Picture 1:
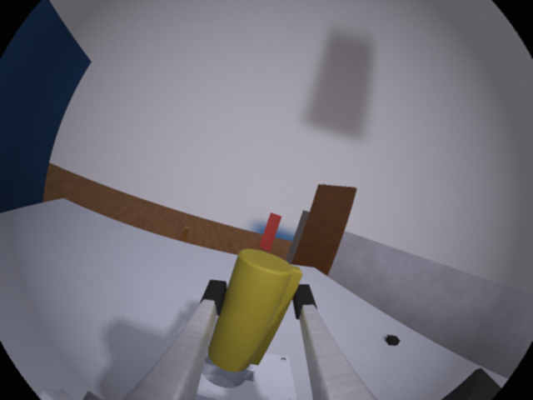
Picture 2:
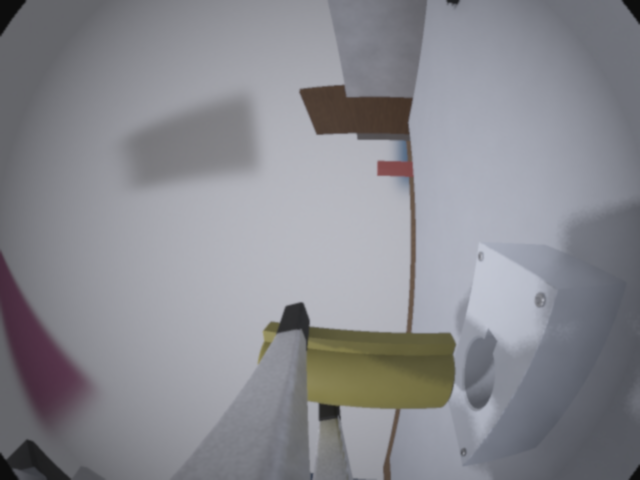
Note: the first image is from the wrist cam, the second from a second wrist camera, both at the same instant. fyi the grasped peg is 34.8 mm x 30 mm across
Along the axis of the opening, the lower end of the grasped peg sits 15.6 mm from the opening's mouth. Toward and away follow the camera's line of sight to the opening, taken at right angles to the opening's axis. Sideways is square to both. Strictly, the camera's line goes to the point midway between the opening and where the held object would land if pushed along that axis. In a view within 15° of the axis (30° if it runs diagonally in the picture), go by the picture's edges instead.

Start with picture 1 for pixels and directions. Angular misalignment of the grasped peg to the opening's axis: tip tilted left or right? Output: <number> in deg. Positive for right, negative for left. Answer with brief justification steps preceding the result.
Tip at (229, 356)
50 mm back along its center line: (251, 301)
If it were straight, that would be at (250, 301)
The difference has a component of 0.6 px right
At about 1.8 px/mm, that's 0.6 / 1.8 = 0.3 mm
Its back end leans asin(0.3 / 50) = 0° that way
So: 0
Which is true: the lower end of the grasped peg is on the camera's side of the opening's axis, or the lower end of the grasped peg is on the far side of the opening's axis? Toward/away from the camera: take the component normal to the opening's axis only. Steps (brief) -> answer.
Picture 1: tip at (229, 356), opening at (224, 369)
Picture 2: tip at (443, 374), opening at (476, 373)
Let g be the gap along the axis, d the offset away from picture 1's camera, and s the offset to the right in picture 1
s ≈ -0.2 mm
In picture 1 it looks 10.5 mm out along the axis: 0.61 g + 0.79 d = 10.5
In picture 2 it looks 14.4 mm out along the axis: 0.9 g + 0.27 d - 0.35 s = 14.4
Solving: g = 15.5 mm, d = 1.3 mm
So: Far side
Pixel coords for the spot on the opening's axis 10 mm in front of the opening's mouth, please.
(227, 361)
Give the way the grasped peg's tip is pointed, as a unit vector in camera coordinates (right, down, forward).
[-0.32, 0.95, -0.01]
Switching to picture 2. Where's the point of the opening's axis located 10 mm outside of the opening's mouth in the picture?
(456, 375)
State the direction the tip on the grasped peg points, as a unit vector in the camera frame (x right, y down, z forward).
[0.98, 0.04, -0.19]
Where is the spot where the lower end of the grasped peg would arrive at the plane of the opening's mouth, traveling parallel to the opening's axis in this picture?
(475, 371)
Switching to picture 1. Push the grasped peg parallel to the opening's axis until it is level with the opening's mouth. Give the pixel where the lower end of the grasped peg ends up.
(224, 367)
